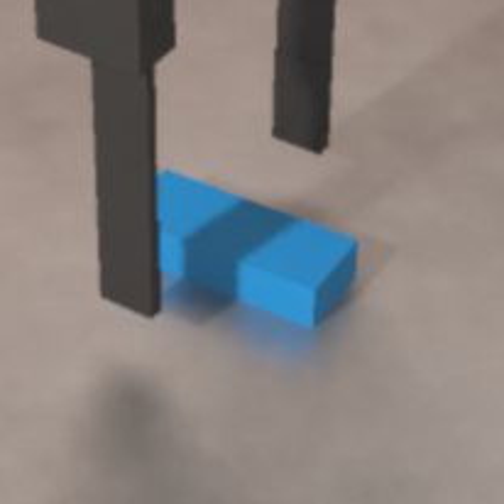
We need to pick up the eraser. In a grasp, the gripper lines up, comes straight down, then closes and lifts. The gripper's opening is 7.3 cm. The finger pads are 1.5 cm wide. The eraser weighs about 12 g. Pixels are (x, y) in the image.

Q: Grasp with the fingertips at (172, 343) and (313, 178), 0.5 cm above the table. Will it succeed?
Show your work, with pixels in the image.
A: Way in: clear.
The fingers overlap it by 0.7 cm from their tips.
Width at the pads: 2.1 cm
Once gripped, the pads press on it head-on.
Weight: about 12 g
Center of mass: (236, 246), 0.4 cm horizontally from the middle of where it's gripped
The pads can hold that.
Answer: Yes
